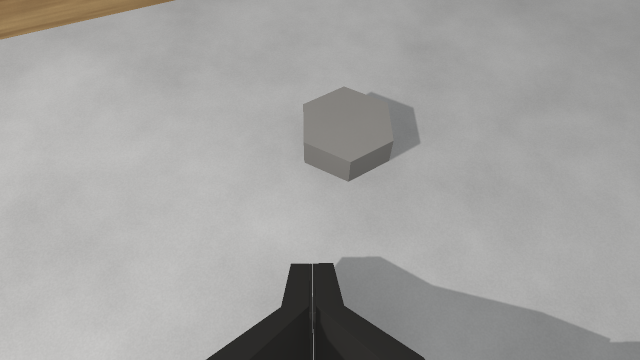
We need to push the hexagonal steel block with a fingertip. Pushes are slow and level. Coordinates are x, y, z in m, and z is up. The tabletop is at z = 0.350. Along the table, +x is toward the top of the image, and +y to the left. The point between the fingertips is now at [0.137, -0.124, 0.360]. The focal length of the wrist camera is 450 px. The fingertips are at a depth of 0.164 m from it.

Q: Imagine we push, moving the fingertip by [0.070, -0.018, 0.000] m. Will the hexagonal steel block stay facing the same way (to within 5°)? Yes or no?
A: No

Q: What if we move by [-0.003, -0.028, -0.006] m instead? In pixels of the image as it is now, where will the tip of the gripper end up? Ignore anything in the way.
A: [386, 304]
